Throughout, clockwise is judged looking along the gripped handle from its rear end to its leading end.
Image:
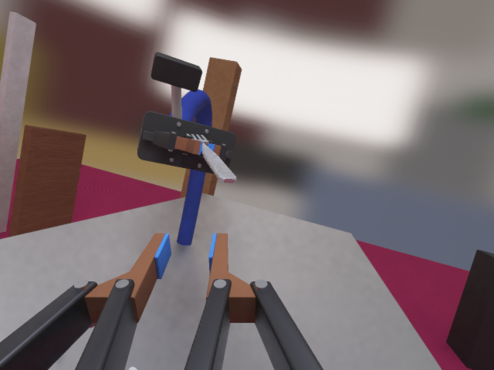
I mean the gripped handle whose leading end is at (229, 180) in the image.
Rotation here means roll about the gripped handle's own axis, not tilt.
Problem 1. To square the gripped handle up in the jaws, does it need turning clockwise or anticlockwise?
anticlockwise
